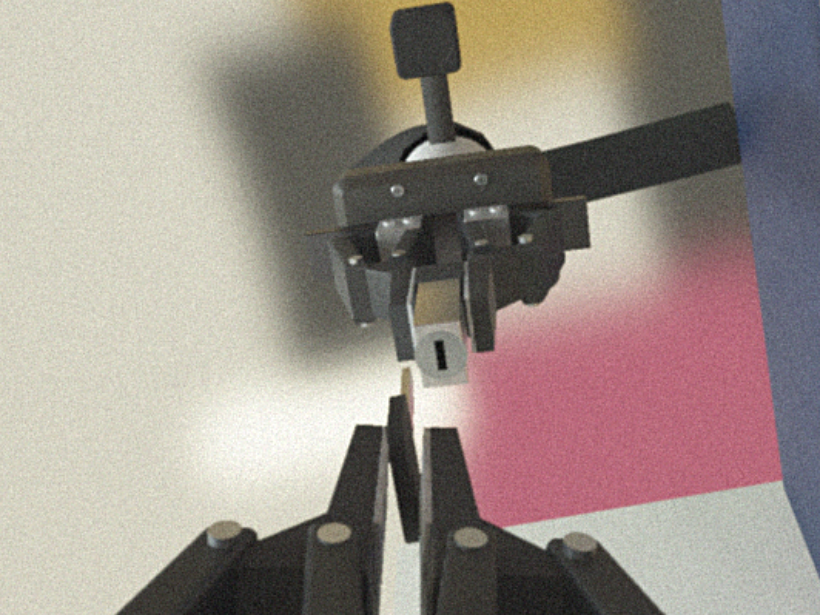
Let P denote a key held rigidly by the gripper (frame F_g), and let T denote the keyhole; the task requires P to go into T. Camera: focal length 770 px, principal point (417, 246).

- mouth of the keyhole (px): (440, 355)
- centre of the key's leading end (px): (408, 378)
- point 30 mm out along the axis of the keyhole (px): (437, 409)
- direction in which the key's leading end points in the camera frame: [0.00, -0.21, 0.98]
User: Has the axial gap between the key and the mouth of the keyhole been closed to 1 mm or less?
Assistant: no
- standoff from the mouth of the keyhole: 16 mm
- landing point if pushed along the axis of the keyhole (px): (412, 352)
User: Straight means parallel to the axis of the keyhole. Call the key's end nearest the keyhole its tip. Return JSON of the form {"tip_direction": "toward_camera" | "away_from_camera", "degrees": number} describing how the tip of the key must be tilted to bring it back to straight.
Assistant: {"tip_direction": "toward_camera", "degrees": 4.9}
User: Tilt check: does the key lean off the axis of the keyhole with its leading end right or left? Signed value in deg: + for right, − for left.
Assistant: -2.5
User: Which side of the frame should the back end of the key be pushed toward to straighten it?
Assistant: Left
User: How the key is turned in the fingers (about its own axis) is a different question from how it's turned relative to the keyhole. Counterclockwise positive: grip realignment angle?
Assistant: -11.4°
